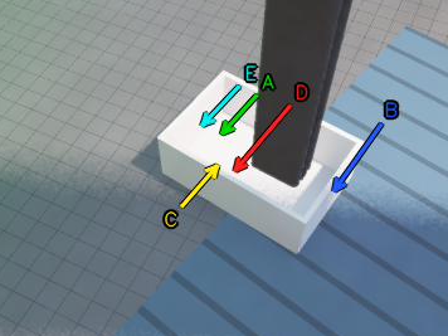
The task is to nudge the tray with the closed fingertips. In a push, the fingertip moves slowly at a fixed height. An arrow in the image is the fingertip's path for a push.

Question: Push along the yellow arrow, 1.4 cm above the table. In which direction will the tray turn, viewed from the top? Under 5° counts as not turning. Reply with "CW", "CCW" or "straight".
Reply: CW
